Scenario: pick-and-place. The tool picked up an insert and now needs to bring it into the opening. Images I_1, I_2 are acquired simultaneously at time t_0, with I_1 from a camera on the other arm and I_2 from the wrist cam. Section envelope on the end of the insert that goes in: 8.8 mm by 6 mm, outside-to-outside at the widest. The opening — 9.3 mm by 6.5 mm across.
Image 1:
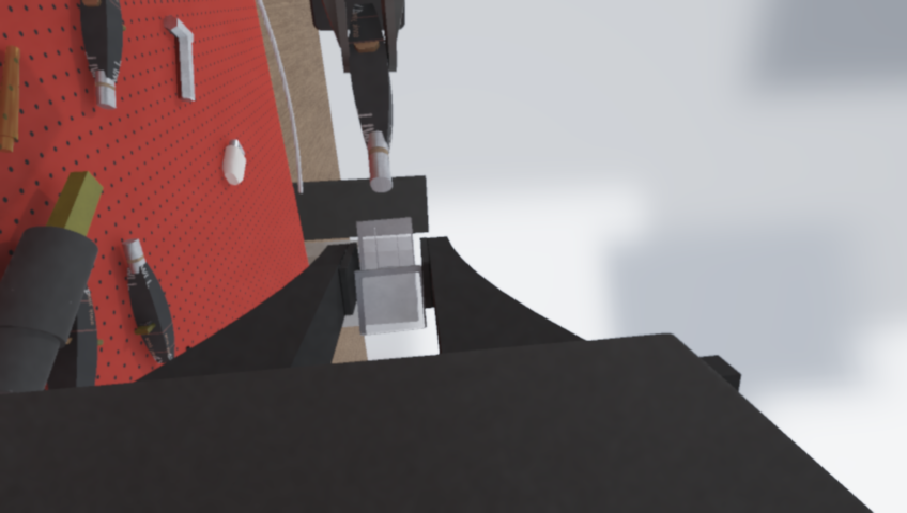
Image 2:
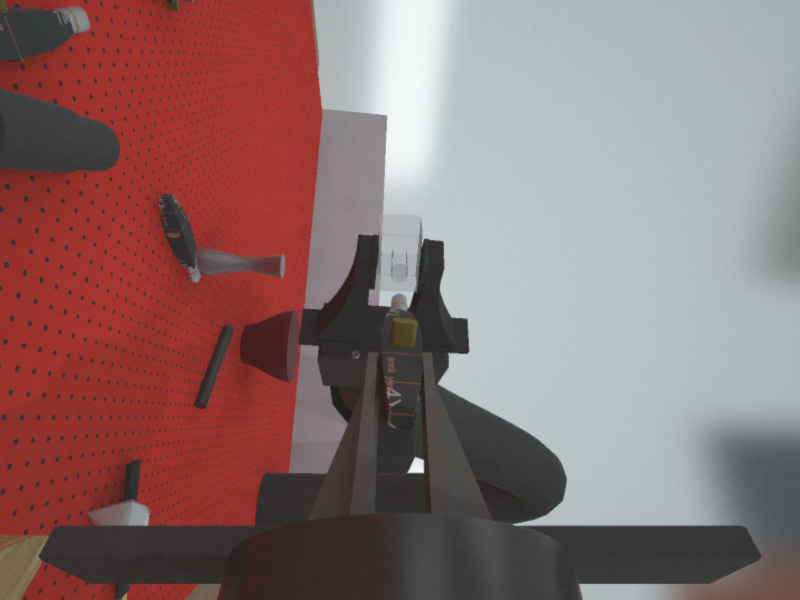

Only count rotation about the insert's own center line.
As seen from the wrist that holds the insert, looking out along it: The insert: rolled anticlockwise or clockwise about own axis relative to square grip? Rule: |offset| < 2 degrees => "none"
clockwise
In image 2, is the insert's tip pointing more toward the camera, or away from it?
away
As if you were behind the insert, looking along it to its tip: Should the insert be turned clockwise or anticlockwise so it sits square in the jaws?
anticlockwise
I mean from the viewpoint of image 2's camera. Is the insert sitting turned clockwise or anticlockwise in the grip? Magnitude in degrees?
clockwise, 6 degrees
